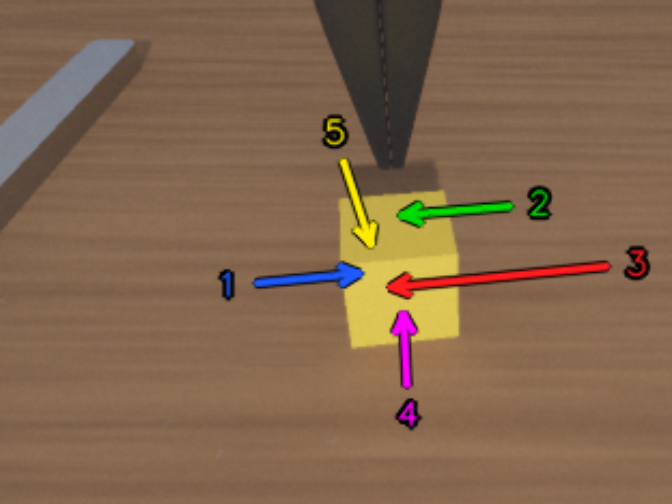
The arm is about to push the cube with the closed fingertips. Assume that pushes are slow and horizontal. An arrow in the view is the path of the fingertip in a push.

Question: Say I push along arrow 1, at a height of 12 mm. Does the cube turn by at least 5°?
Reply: No

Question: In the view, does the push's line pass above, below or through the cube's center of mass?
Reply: Through it

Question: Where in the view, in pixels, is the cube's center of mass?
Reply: (398, 267)

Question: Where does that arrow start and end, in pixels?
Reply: From (257, 283) to (358, 273)
